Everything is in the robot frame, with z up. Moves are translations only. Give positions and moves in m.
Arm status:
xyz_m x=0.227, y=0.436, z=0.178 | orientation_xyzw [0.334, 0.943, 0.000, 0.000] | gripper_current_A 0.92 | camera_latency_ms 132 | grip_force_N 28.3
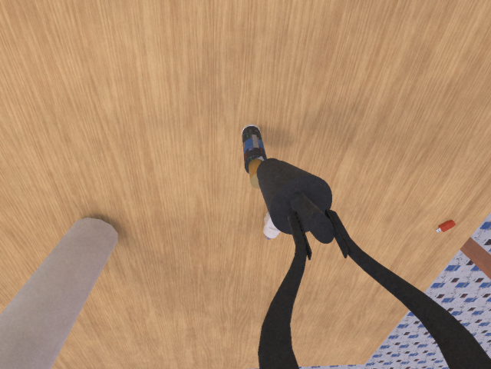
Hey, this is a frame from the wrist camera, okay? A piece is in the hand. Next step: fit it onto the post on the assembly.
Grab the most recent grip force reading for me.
28.3 N
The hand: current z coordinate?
0.178 m
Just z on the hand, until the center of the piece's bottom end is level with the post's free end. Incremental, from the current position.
x=0.000, y=0.000, z=-0.021
